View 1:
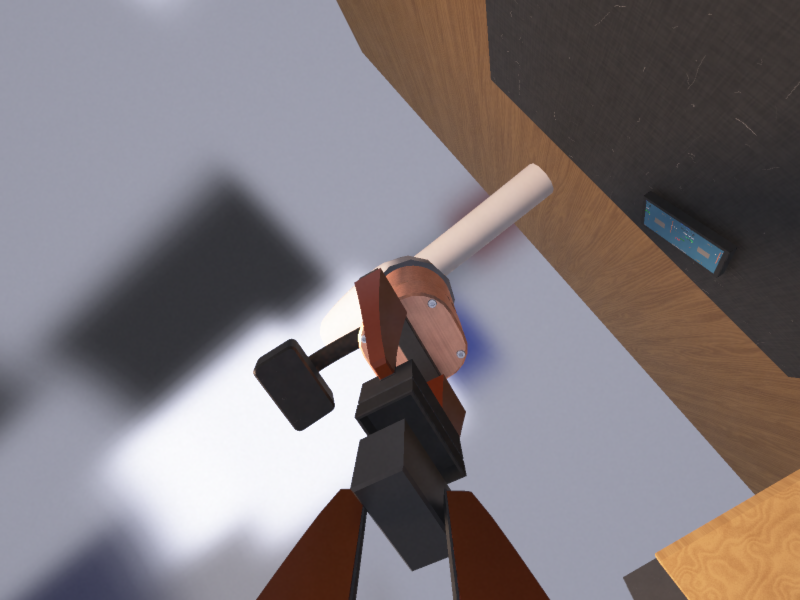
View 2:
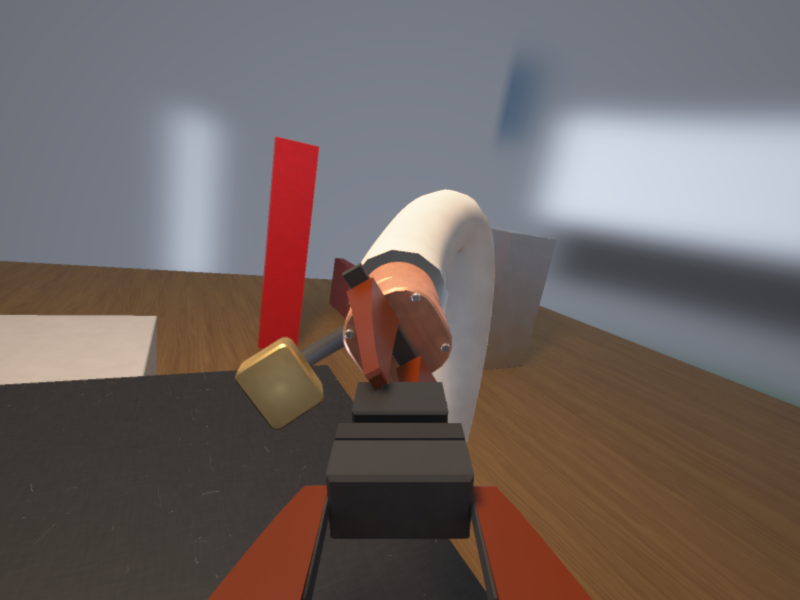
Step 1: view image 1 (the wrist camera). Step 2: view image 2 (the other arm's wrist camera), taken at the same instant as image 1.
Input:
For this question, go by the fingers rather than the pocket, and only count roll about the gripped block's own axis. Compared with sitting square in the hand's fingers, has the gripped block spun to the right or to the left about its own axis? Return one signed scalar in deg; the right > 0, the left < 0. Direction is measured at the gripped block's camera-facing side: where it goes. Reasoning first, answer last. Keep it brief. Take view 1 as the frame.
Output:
Across its leading end, its midline runs from [388, 474] to [427, 457]
Square in the fingers, that would run from [385, 465] to [430, 466]
So it's rolled about 30° to the left
Answer: -30
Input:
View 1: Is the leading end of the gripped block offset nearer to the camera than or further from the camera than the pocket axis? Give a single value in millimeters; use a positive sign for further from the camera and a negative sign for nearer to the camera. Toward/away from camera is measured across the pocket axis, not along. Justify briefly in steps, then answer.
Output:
View 1: leading end at [408, 466], pocket at [411, 448]
View 2: leading end at [400, 432], pocket at [400, 451]
Let g be the gap along the axis, d the offset away from view 1's camera, and s the offset to the right in view 1
s ≈ -1.2 mm
In view 1 it looks 5.5 mm out along the axis: 0.63 g + 0.78 d + 0.01 s = 5.5
In view 2 it looks 0.0 mm across the axis (right is positive): 0.87 d + 0.49 s = 0.0
Solving: g = 7.9 mm, d = 0.7 mm
Answer: 0.7
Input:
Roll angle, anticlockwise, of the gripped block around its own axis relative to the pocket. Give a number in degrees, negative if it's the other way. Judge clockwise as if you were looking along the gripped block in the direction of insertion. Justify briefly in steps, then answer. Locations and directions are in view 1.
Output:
Across its leading end, its midline runs from [388, 474] to [427, 457]
Matched to the pocket, that would run from [388, 474] to [427, 457]
So it's rolled about 0°
Answer: 0
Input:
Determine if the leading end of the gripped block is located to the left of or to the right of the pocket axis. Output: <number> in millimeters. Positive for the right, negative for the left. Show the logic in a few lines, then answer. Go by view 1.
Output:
Leading end at [408, 466], pocket at [411, 448]
Gap along the axis ≈ 7.9 mm
Pushed straight in, it lands at [408, 449]
Its miss has a component of 3.5 px to the left
Scale that way ≈ 2.88 px/mm
Offset = 3.5 / 2.88 = 1.2 mm
Answer: -1.2
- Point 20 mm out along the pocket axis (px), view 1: [411, 493]
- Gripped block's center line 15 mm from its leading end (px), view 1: [407, 503]
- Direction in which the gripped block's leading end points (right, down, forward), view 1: [0.02, -0.30, 0.95]
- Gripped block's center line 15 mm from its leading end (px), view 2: [400, 408]
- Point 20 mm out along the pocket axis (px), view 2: [400, 415]
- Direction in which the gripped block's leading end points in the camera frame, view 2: [0.00, 0.30, -0.95]
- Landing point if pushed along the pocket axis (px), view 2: [400, 447]
